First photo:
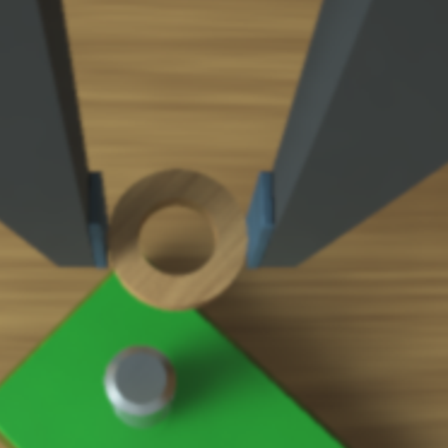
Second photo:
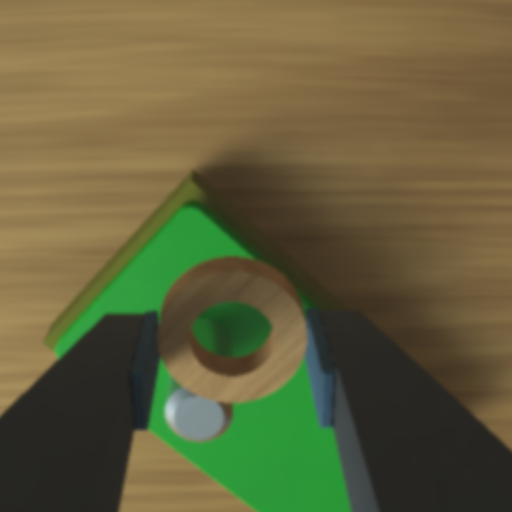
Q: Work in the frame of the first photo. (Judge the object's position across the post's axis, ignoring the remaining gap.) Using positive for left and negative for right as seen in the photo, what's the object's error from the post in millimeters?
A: -7 mm

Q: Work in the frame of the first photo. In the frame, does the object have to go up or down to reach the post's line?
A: It has to go down in the frame.

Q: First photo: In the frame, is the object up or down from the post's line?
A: It's up from the line in the frame.

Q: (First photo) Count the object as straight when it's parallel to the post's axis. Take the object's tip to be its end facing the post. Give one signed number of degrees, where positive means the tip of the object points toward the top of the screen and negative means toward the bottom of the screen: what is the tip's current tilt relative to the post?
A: 4

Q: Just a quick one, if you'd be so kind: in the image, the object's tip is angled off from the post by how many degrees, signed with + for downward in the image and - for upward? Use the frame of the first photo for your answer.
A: -4°
